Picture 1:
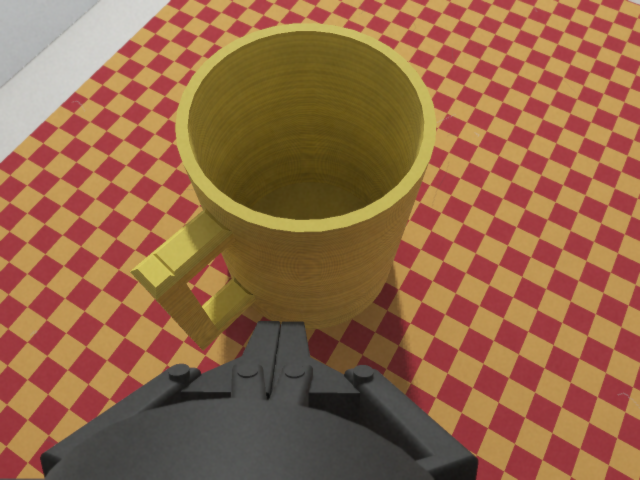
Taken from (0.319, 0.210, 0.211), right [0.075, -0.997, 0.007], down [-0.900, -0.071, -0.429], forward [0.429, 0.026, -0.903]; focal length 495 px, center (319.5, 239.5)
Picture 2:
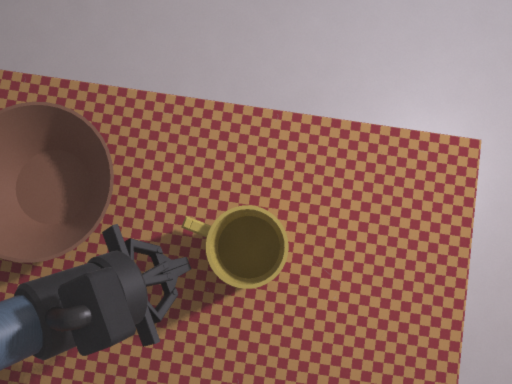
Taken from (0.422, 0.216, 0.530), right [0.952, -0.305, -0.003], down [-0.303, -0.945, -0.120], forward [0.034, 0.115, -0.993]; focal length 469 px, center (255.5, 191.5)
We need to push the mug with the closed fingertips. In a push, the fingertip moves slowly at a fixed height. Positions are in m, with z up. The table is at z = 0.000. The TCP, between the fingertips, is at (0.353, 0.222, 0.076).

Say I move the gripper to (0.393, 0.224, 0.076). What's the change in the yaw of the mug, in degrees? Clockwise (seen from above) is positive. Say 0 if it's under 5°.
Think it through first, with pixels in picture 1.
The push goes from (281, 336) to (290, 210).
In picture 1, it goes mostly up.
The center of mass is at (297, 216). Projected to the push's height, it's at (294, 166).
The push's line passes through the center of mass.
Pushing up, through the center of mass, slides it with almost no turn.
Answer: 0

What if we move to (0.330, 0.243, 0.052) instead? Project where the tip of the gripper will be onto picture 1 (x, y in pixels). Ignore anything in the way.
(211, 424)

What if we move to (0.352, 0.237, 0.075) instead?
(229, 335)

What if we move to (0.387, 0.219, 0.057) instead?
(304, 252)
